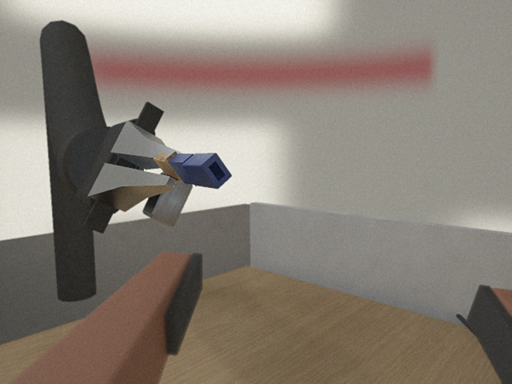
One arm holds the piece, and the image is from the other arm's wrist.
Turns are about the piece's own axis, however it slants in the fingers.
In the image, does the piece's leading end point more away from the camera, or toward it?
toward

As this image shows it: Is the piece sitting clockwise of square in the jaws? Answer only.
yes

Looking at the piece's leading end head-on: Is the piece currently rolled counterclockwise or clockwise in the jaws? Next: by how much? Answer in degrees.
25° clockwise

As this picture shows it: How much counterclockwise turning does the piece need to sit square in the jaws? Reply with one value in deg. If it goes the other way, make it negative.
25

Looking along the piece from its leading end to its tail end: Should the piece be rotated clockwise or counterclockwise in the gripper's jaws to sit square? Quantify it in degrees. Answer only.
25° counterclockwise
